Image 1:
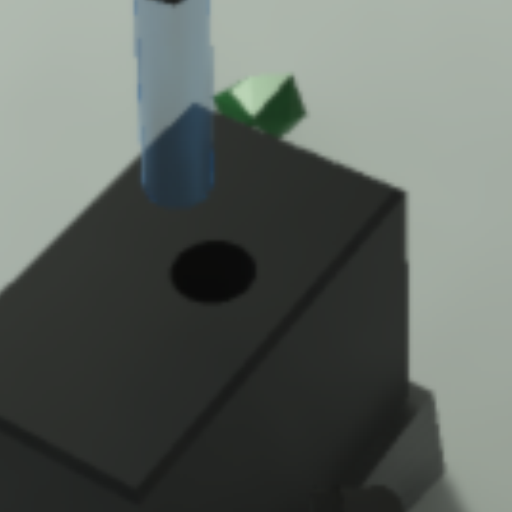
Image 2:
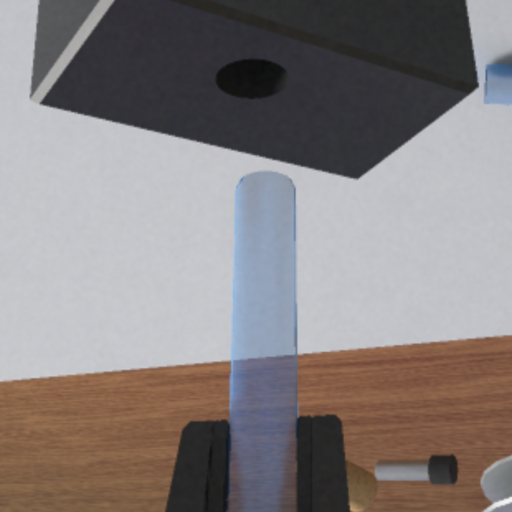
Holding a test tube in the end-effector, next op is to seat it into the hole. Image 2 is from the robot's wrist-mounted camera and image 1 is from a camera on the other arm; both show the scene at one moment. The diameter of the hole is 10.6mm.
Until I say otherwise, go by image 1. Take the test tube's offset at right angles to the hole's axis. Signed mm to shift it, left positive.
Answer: -3 mm
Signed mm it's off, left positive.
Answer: 3 mm
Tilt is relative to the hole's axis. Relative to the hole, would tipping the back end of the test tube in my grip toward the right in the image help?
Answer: No
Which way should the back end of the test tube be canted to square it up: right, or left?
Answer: It should be canted left.
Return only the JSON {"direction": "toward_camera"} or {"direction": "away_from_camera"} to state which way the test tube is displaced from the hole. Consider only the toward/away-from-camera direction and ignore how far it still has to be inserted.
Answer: {"direction": "toward_camera"}
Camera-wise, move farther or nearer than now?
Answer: Farther
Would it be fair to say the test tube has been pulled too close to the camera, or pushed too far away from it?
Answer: pulled
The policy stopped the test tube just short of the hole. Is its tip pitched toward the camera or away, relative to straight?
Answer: Its tip is pitched toward the camera.
